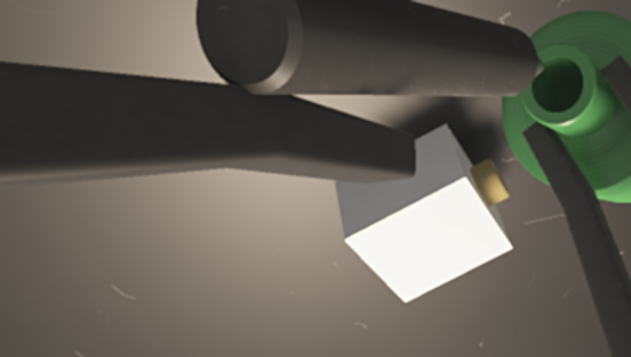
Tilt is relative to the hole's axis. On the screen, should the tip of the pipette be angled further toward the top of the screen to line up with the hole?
No
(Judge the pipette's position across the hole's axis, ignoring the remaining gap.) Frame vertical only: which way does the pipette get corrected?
Toward the bottom
